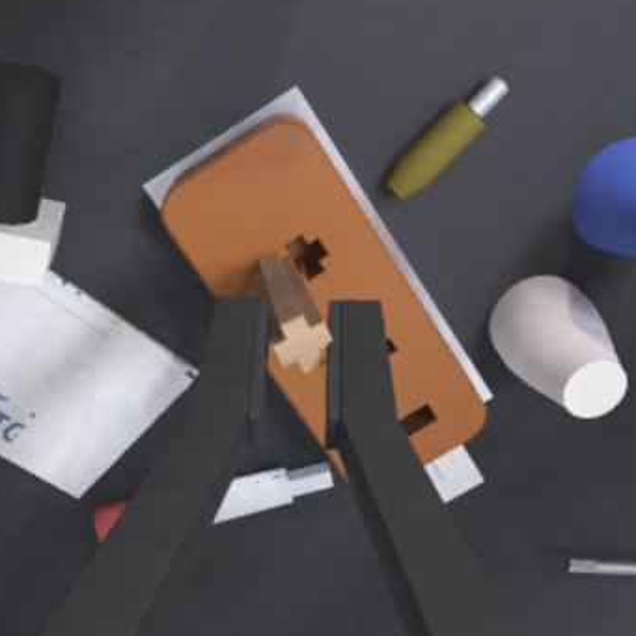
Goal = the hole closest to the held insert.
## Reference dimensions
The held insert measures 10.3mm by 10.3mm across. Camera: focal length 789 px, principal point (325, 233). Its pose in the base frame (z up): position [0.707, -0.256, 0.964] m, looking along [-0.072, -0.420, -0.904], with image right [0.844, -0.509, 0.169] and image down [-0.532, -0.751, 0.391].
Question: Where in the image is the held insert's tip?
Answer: (276, 274)
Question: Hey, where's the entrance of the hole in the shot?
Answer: (304, 258)
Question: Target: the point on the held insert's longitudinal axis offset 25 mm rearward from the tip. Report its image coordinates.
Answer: (287, 302)
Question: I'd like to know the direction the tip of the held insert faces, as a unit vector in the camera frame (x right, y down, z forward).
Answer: [-0.15, -0.19, 0.97]
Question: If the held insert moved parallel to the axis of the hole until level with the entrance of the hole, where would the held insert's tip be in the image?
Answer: (276, 272)
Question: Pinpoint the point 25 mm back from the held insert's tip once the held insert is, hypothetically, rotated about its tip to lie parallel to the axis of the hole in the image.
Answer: (277, 308)
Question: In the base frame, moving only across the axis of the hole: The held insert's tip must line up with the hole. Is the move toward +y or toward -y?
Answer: -y
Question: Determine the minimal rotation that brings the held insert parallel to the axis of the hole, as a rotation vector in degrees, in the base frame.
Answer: [0, -5, 1]
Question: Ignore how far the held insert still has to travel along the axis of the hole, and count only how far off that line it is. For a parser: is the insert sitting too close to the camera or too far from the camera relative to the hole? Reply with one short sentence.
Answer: It is too far from the camera.
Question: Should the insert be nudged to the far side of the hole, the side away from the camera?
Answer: No
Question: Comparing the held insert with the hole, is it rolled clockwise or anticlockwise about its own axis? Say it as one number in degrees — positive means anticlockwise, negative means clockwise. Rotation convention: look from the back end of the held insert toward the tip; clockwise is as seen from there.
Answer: -9
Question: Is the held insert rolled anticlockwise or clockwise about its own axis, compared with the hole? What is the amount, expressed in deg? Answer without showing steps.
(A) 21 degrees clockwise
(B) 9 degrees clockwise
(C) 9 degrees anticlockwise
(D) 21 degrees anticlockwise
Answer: B
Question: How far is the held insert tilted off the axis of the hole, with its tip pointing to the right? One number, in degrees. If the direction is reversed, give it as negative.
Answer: -5
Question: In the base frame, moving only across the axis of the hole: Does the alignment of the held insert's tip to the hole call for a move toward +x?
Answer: yes
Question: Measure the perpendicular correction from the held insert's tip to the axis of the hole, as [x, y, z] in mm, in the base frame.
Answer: [7.6, -0.8, 0.2]
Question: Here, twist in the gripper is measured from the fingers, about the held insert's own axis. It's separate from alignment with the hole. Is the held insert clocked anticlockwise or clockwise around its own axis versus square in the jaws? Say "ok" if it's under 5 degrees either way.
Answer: anticlockwise
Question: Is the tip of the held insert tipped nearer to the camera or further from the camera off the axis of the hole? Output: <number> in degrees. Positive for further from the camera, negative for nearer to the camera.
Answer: +2
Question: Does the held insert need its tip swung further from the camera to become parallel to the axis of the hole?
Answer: no
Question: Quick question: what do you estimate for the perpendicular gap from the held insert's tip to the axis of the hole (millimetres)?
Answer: 7.7
